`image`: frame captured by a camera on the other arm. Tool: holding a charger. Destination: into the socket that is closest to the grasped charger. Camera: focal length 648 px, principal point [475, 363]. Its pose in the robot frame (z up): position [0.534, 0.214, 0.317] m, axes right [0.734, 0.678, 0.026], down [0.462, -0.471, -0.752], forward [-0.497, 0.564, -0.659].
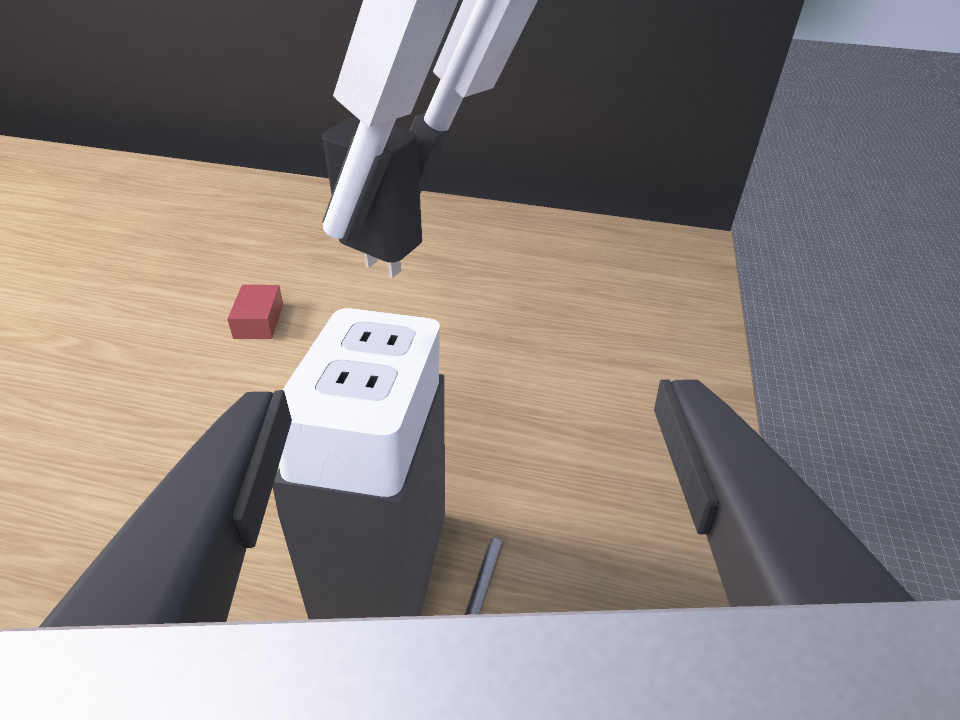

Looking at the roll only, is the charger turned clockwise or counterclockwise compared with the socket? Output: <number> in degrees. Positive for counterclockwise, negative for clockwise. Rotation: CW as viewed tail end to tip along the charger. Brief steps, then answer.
Across its tip, its midline runs from [370, 264] to [397, 275]
Matched to the socket, that would run from [367, 267] to [399, 271]
So it's rolled about 22° clockwise
Answer: -22
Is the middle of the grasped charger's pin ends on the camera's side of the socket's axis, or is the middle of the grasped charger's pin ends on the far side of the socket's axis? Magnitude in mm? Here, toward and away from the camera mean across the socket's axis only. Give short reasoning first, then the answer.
Tip at [383, 269], socket at [378, 338]
Gap along the axis ≈ 33.9 mm
Pushed straight in, it lands at [386, 335]
Its miss has a component of 2.1 px away from the camera
Scale that way ≈ 1.2 px/mm
Offset = 2.1 / 1.2 = 1.8 mm
Answer: far side, 1.8 mm
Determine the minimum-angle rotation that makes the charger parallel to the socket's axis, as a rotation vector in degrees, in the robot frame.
[-8, -5, 0]
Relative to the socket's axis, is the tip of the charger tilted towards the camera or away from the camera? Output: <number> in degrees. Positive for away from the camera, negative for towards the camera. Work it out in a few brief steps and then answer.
Tip at [383, 269]
30 mm back along its center line: [377, 208]
If it were straight, that would be at [380, 202]
The difference has a component of 4.7 px towards the camera
At about 0.98 px/mm, that's 4.7 / 0.98 = 4.8 mm
Its tail end leans asin(4.8 / 30) = 9° that way, so its tip points away from the camera
Answer: 9
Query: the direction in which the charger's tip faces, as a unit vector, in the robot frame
[-0.04, 0.06, -1.00]
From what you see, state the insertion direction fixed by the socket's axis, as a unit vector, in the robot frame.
[0.05, -0.08, -1.00]
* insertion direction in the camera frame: [-0.04, 0.81, 0.58]
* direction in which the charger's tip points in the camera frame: [-0.01, 0.70, 0.71]
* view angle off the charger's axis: 53°
